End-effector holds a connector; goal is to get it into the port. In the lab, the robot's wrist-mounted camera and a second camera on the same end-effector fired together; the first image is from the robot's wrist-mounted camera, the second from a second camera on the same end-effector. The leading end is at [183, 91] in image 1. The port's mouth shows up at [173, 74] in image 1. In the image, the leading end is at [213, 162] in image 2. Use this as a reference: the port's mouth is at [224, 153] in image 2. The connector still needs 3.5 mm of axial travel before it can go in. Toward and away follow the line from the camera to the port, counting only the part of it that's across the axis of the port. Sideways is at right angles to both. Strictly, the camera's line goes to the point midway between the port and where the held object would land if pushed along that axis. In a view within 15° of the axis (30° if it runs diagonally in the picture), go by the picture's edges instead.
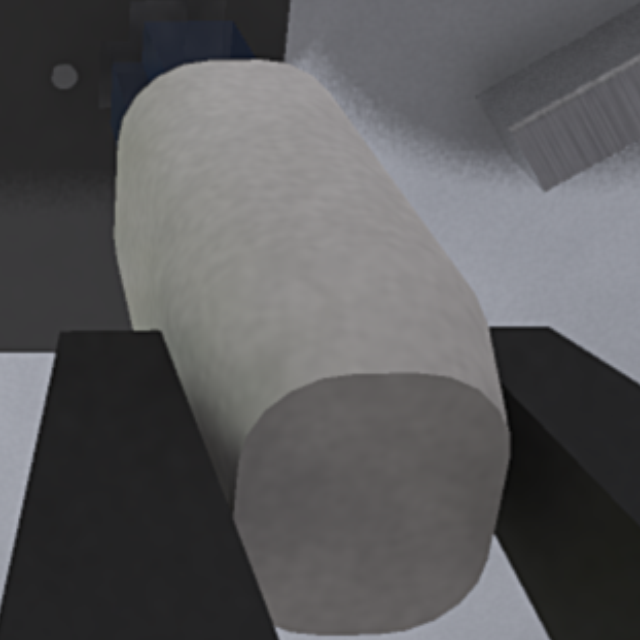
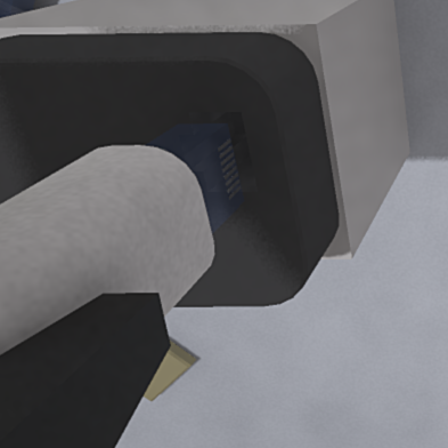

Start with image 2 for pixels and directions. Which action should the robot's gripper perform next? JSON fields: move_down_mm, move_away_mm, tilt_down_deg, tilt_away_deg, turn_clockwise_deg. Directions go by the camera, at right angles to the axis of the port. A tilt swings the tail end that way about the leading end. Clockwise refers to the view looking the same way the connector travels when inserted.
{"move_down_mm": -0.1, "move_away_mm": 0.1, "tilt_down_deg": 0, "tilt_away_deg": 0, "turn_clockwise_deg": 0}
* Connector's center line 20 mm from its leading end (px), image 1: [241, 224]
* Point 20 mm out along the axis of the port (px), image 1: [225, 196]
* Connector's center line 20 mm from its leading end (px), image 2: [123, 236]
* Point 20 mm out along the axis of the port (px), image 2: [140, 220]
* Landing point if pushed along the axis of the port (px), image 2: [225, 152]
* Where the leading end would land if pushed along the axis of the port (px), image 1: [175, 73]
